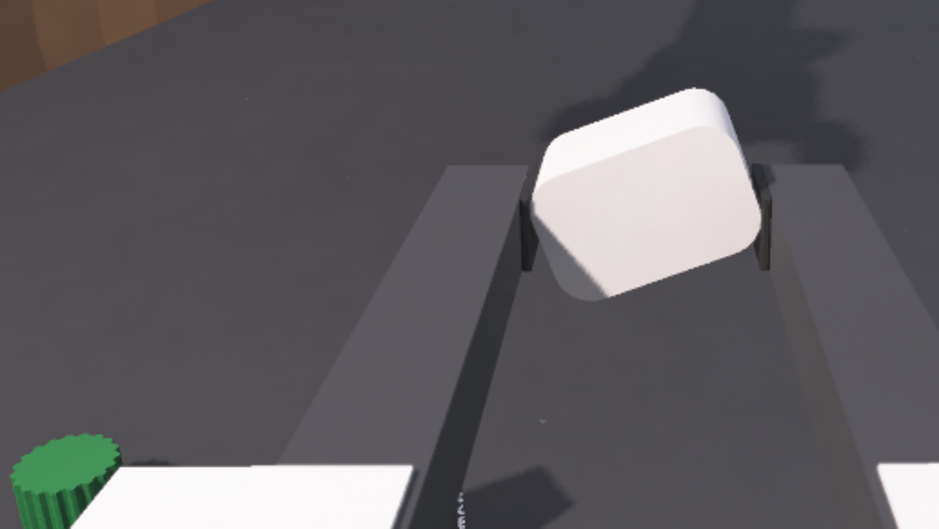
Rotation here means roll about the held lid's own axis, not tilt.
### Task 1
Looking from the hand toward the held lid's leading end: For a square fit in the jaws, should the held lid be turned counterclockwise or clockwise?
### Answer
clockwise
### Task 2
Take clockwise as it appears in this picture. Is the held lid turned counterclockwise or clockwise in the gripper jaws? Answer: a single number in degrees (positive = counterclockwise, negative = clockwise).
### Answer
20
